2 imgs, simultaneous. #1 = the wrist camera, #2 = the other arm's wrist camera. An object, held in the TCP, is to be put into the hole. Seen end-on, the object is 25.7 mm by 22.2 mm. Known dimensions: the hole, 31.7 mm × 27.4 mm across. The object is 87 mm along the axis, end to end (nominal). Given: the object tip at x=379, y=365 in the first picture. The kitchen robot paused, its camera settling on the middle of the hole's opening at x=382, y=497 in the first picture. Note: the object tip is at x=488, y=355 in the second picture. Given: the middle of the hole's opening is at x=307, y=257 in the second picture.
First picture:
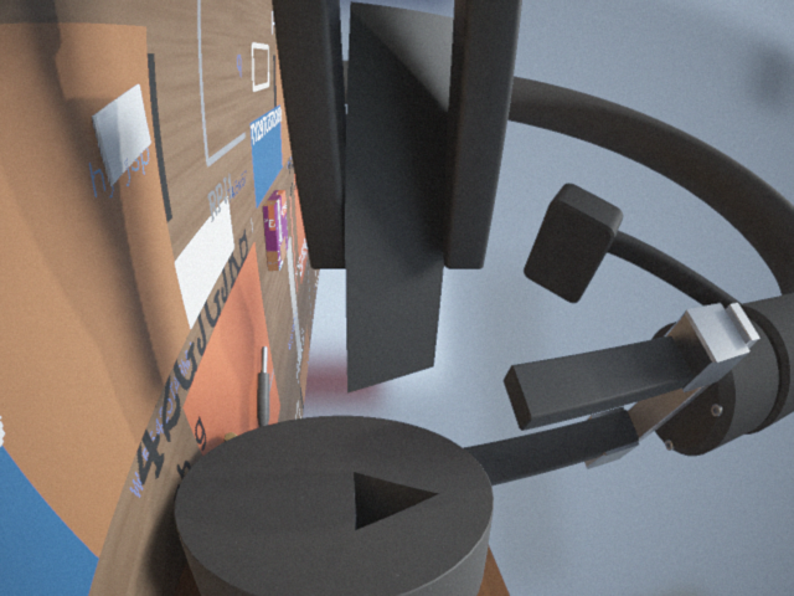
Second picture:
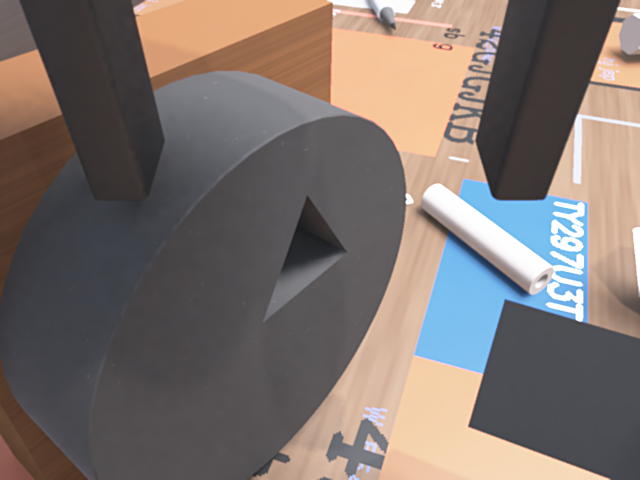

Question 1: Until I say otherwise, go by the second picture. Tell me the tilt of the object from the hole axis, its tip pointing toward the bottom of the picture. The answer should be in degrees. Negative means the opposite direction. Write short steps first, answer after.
Tip at x=488, y=355
20 mm back along its center line: x=594, y=389
If it were straight, that would be at x=587, y=411
The difference has a component of 22.8 px toward the top of the picture
At about 5.36 px/mm, that's 22.8 / 5.36 = 4.3 mm
Its back end leans asin(4.3 / 20) = 12° that way, so its tip points toward the bottom of the picture
So: 12
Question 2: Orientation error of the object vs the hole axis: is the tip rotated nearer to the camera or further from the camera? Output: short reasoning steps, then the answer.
If it were straight, the object would be seen about 80° from end-on
It's seen about 90° from end-on
Its back end leans 90 - 80 = 10° further from the camera, so its tip points nearer to the camera
So: Nearer
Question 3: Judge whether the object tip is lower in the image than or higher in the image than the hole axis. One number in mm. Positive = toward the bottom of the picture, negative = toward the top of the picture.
-1.1
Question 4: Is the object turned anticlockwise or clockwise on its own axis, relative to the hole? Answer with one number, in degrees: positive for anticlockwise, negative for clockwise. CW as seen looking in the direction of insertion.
-6
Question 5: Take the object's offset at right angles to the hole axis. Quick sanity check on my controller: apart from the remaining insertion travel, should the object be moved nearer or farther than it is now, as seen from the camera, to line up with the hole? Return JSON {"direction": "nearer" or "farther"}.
{"direction": "nearer"}
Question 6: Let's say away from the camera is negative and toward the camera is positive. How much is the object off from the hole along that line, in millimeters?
-1.6 mm
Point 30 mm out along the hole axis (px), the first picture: x=381, y=414
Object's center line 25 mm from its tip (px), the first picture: x=381, y=280
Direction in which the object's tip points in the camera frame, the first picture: [-0.04, 0.90, 0.44]
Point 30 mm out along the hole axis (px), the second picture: x=415, y=319
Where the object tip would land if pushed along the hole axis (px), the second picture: x=312, y=255
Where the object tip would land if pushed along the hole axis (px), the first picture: x=381, y=501
